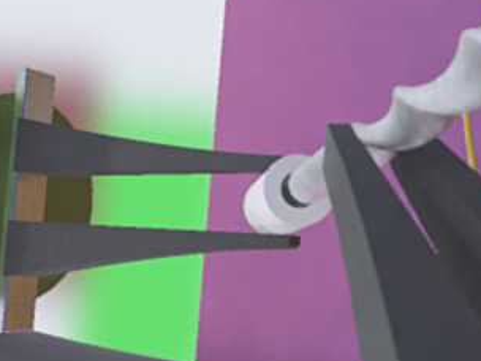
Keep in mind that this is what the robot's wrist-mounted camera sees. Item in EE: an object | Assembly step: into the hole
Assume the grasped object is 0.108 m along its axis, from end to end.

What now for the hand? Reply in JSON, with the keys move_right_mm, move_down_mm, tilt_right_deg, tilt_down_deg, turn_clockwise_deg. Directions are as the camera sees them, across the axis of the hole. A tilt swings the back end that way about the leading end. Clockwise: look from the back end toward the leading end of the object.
{"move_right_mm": -0.1, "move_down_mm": -0.1, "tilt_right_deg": 0, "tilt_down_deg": 0, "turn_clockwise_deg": 0}
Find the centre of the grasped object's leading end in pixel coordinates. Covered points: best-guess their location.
[306, 185]
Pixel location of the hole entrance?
[299, 189]
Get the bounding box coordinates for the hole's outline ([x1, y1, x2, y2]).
[280, 171, 317, 208]
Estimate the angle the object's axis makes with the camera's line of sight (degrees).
15°
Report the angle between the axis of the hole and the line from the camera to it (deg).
14°
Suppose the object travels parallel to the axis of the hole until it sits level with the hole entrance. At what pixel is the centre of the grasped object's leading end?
[299, 190]
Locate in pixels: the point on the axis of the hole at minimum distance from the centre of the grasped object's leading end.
[306, 184]
